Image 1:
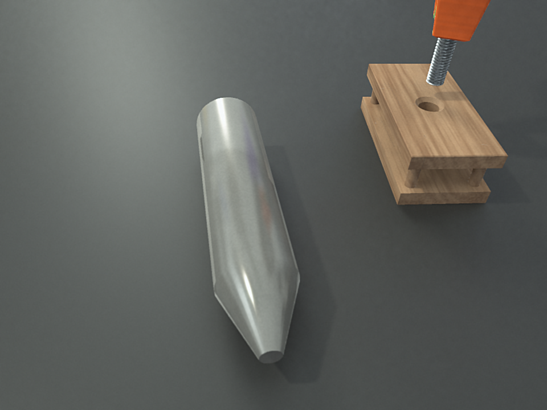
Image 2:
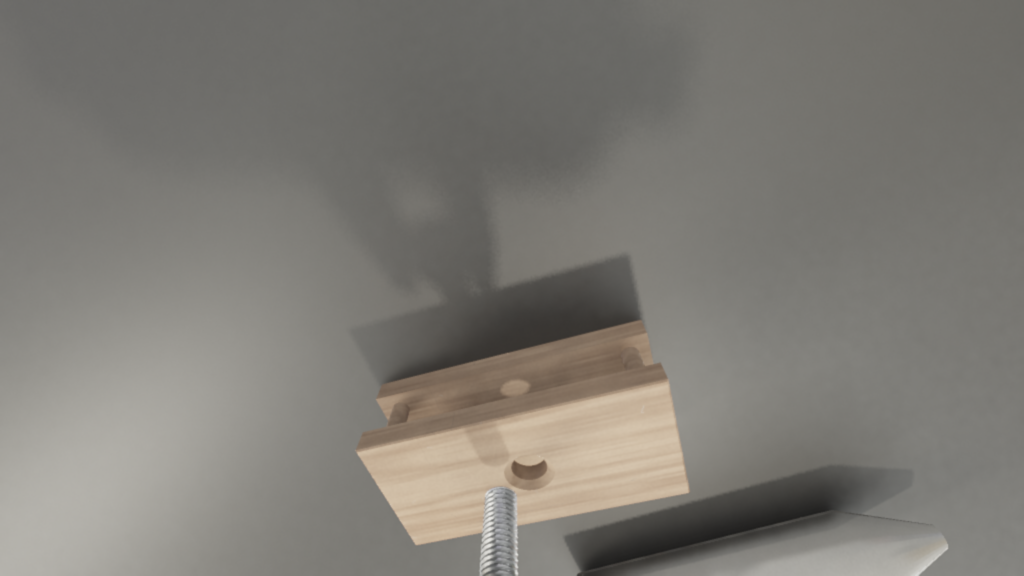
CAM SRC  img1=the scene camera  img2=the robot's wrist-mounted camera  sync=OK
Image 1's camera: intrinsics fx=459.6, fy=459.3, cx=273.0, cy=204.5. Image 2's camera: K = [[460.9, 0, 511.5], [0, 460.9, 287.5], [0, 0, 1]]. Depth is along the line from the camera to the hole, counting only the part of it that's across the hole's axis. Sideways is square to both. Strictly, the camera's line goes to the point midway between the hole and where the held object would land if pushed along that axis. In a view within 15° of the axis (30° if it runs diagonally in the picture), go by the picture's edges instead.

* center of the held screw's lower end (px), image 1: [434, 82]
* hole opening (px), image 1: [429, 104]
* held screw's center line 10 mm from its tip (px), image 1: [441, 61]
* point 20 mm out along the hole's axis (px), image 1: [442, 62]
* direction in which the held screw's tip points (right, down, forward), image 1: [-0.03, 0.72, 0.69]
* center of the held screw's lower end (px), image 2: [501, 496]
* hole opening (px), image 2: [529, 472]
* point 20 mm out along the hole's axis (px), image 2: [531, 548]
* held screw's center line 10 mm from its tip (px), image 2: [499, 535]
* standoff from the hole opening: 7.3 mm
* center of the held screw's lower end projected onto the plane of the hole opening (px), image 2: [501, 471]
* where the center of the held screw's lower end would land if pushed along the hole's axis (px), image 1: [430, 96]
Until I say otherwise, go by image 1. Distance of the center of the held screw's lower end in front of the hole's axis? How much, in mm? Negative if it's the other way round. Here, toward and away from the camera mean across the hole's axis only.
-7.0
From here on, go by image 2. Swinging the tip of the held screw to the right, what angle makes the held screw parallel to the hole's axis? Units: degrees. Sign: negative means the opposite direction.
0.0
